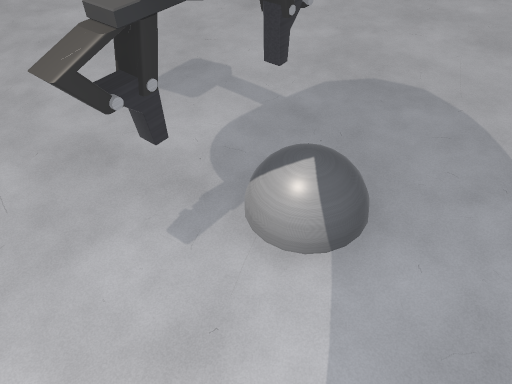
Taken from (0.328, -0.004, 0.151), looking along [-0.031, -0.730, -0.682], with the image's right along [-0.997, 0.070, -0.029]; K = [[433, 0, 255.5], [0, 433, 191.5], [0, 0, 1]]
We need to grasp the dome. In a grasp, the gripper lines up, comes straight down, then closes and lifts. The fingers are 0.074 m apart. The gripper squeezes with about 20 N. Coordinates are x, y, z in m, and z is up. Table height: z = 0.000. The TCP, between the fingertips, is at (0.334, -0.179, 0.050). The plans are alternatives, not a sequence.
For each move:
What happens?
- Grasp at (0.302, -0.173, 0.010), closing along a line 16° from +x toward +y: It slips out of the fingers as they lift.
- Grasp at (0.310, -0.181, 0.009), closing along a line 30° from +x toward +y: It slips out as the fingers close.
